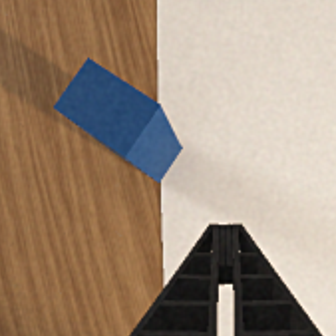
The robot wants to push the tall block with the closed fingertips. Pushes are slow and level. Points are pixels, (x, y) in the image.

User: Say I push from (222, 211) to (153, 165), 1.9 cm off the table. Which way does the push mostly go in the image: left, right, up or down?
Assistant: left

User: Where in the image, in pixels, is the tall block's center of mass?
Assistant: (129, 131)

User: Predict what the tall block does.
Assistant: It slides, and turns clockwise by about 10° (seen from above).
